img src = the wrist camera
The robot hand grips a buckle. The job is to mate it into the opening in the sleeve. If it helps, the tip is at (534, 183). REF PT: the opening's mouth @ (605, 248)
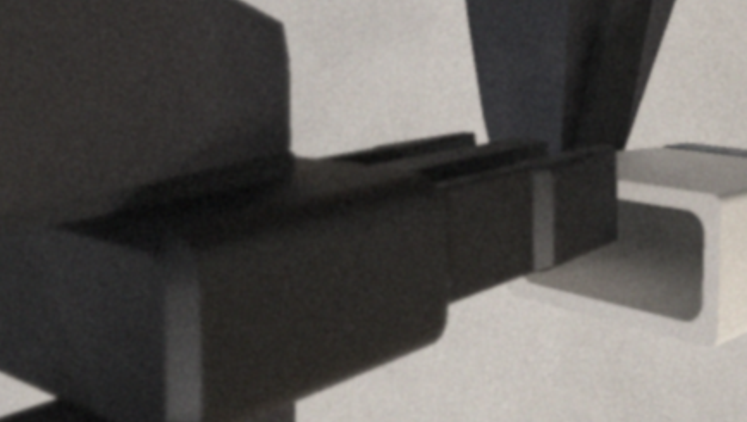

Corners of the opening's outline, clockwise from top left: (521, 182), (705, 212), (702, 326), (518, 280)
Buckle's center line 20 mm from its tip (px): (329, 237)
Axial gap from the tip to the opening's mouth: 4.9 mm
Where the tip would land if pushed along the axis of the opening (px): (574, 177)
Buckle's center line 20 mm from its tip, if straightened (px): (318, 217)
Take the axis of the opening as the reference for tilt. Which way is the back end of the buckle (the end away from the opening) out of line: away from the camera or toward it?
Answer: Toward it
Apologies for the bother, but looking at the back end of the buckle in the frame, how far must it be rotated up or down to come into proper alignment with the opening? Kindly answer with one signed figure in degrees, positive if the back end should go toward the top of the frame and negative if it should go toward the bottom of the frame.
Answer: +4.1°
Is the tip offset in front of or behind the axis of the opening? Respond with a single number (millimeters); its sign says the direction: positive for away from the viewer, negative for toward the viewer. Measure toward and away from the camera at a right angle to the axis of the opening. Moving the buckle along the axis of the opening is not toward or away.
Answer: 2.0
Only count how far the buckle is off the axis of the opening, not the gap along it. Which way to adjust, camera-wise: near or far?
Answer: Near.
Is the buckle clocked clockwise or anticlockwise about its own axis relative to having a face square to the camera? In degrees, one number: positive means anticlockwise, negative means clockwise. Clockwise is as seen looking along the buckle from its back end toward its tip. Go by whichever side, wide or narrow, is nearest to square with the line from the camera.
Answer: -16.8
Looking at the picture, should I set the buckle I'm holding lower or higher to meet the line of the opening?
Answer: lower
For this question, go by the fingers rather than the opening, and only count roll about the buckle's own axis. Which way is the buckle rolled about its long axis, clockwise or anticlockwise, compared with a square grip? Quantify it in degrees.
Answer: 0.0°
